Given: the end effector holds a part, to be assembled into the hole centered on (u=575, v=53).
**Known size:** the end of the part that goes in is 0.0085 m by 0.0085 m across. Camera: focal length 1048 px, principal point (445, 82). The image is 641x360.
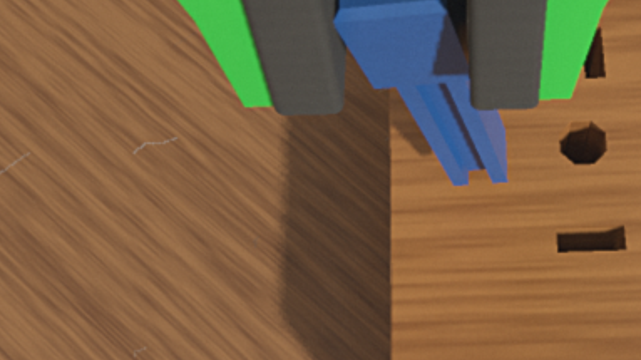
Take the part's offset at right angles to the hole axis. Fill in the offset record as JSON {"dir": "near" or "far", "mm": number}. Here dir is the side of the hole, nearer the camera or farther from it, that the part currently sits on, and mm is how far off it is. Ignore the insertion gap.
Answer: {"dir": "near", "mm": 23.3}
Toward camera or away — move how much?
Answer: 23.3 mm away from the camera.
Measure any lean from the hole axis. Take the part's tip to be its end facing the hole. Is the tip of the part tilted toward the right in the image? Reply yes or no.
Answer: yes
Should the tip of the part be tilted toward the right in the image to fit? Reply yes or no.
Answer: no
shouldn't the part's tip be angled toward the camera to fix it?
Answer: yes
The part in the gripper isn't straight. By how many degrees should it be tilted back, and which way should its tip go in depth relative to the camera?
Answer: 2°, tip toward the camera
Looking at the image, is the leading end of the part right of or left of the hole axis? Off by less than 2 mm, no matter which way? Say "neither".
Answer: Left
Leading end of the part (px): (479, 158)
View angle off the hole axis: 26°
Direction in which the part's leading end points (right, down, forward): [0.18, 0.38, 0.91]
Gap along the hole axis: 6.3 mm
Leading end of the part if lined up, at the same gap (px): (578, 36)
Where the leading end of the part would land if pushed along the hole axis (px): (479, 171)
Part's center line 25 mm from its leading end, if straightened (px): (480, 97)
